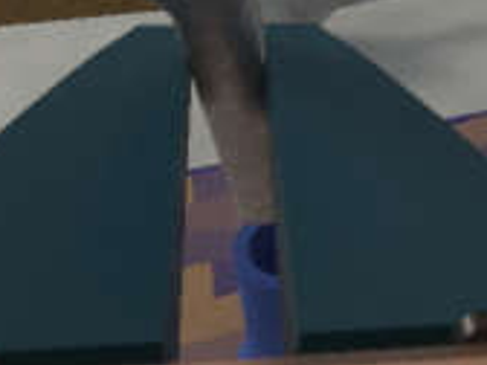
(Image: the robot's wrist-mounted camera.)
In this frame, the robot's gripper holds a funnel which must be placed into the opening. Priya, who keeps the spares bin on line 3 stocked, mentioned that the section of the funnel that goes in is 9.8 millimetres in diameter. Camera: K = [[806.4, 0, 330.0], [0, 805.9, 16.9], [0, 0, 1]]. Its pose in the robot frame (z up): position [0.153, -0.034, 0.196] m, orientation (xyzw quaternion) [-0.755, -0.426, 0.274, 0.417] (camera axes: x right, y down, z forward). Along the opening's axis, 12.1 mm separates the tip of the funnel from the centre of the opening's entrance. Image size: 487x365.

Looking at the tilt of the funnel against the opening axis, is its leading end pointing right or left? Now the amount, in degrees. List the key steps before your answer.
Leading end at (264, 204)
30 mm back along its center line: (215, 25)
If it were straight, that would be at (240, 22)
The difference has a component of 25.3 px left
At about 8.17 px/mm, that's 25.3 / 8.17 = 3.1 mm
Its top leans asin(3.1 / 30) = 6° that way, so its leading end points right
Final answer: right, 6 deg
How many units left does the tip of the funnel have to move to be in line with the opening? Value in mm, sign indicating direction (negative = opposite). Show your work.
Leading end at (264, 204), opening at (289, 244)
Gap along the axis ≈ 12.1 mm
Pushed straight in, it lands at (272, 264)
Its miss has a component of 19.3 px left
Scale that way ≈ 6.63 px/mm
Offset = 19.3 / 6.63 = 2.9 mm
Final answer: -2.9
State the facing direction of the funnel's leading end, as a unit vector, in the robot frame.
[0.05, 0.09, -0.99]
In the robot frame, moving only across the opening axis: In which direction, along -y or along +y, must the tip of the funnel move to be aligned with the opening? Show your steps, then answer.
Move right ≈ 2.9 mm, along [0.36, 0.93, 0.00]
Move to the far side ≈ 3.6 mm, along [-0.93, 0.36, 0.00]
y: 2.9 × 0.93 + 3.6 × 0.36 = 4.0 mm
Final answer: +y
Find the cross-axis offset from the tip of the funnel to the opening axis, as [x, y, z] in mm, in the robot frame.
[-2.3, 4.0, 0.0]
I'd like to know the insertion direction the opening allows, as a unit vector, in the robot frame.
[0.00, 0.00, -1.00]
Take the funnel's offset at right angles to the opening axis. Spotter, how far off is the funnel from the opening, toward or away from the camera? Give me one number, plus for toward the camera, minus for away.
+3.6 mm
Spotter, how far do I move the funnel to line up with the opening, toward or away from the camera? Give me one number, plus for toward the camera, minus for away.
-3.6 mm
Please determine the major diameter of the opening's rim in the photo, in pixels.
84 px
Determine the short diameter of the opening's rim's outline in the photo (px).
61 px
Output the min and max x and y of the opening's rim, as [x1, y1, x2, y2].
[247, 214, 331, 276]
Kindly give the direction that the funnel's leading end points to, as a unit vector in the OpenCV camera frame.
[0.16, 0.85, 0.50]
